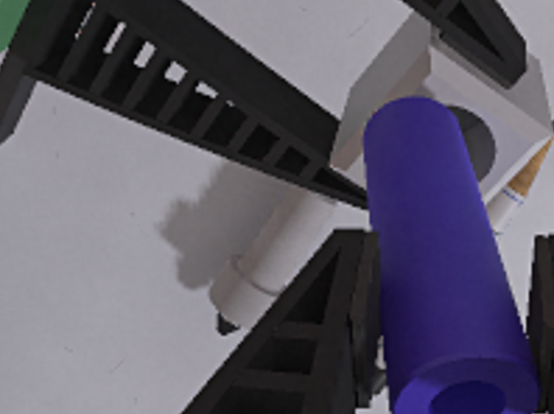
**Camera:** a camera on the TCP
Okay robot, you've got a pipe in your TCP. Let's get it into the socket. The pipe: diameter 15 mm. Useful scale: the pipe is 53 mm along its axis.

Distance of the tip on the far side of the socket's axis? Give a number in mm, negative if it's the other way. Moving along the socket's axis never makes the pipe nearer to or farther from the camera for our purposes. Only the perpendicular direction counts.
-3.8

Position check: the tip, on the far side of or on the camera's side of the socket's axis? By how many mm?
3.8 mm to the camera's side
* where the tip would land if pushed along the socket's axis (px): (413, 127)
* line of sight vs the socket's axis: 31°

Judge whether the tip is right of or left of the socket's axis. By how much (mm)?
4.9 mm left

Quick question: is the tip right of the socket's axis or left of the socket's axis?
left
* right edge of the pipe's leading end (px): (460, 140)
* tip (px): (412, 140)

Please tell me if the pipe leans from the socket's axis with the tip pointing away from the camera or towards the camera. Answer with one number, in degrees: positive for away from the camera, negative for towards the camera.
1
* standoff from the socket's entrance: 3.8 mm
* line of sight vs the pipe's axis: 31°
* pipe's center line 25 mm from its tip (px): (432, 239)
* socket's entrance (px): (443, 151)
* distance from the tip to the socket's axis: 6.2 mm
